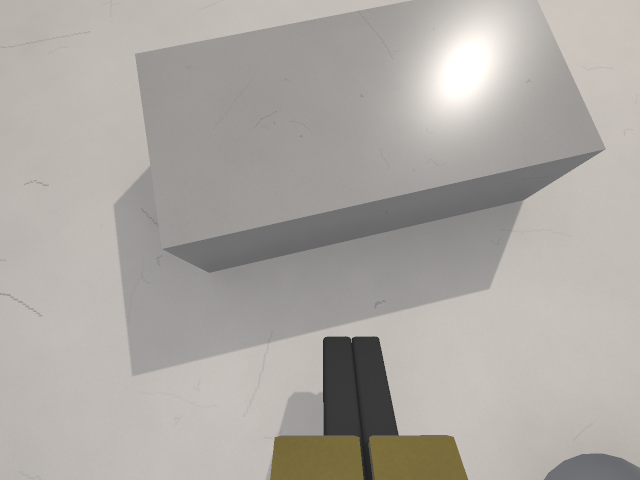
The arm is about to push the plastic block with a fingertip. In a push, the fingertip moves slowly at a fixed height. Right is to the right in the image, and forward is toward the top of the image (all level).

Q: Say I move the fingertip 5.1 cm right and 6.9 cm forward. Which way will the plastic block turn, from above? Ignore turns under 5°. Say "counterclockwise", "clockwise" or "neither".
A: counterclockwise
